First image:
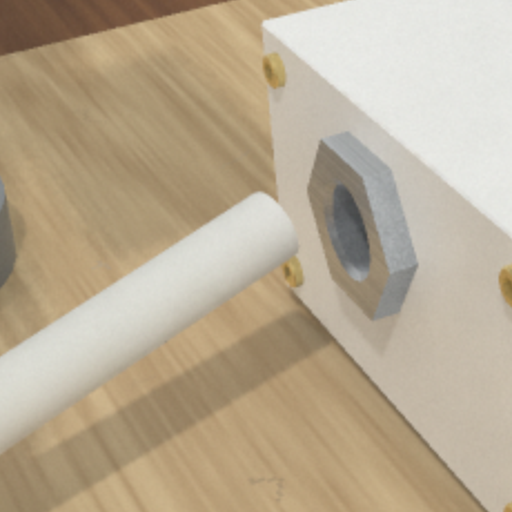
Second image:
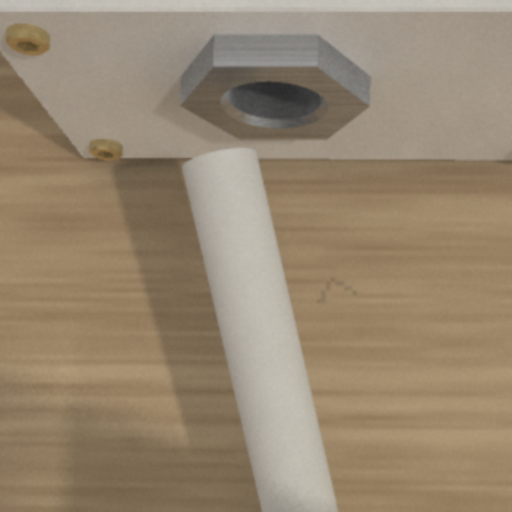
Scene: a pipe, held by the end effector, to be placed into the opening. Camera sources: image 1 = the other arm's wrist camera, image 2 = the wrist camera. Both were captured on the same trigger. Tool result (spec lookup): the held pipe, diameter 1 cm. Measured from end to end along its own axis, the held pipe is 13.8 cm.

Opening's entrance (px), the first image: (346, 230)
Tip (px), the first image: (274, 224)
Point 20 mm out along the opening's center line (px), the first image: (206, 272)
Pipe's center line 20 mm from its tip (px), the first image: (156, 302)
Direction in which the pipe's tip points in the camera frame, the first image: [0.74, -0.49, 0.46]
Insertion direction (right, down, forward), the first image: [0.89, -0.26, 0.37]
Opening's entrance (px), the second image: (274, 106)
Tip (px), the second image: (219, 160)
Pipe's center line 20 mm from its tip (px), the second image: (253, 308)
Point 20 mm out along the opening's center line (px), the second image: (270, 253)
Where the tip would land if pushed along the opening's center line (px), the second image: (221, 107)
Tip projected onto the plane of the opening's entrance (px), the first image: (323, 209)
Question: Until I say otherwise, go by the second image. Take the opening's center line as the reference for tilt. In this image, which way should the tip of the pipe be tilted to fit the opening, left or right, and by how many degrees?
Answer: Right, 15 degrees
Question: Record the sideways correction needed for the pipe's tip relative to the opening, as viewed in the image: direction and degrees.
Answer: Right, 15°
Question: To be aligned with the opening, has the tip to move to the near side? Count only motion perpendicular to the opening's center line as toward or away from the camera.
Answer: Yes
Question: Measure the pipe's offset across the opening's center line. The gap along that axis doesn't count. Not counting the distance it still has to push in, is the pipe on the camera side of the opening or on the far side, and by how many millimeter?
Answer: On the far side, 1.4 mm.
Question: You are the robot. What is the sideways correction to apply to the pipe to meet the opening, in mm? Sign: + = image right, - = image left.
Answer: +7.0 mm
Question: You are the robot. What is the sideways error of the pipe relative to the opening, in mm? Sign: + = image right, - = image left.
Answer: -7.0 mm
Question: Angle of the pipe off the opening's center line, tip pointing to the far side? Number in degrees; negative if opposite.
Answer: -8
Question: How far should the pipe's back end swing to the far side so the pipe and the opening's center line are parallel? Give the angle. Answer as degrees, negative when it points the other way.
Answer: -8
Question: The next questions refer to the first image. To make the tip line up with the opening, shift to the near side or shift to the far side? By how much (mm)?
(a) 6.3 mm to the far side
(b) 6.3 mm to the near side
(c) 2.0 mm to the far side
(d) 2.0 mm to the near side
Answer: b
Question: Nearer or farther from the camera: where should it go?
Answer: nearer
